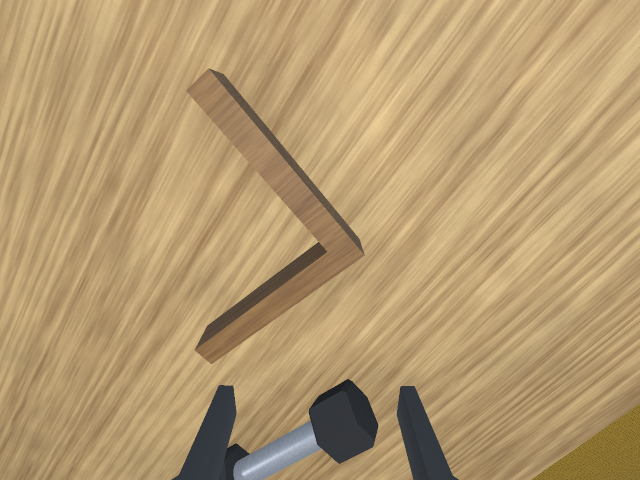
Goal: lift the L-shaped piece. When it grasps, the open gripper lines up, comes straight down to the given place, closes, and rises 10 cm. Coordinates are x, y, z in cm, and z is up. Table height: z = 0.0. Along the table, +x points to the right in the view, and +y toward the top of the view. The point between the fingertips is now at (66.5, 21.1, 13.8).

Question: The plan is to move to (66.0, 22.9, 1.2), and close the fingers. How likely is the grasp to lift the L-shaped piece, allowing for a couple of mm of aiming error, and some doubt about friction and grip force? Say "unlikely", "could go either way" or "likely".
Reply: could go either way
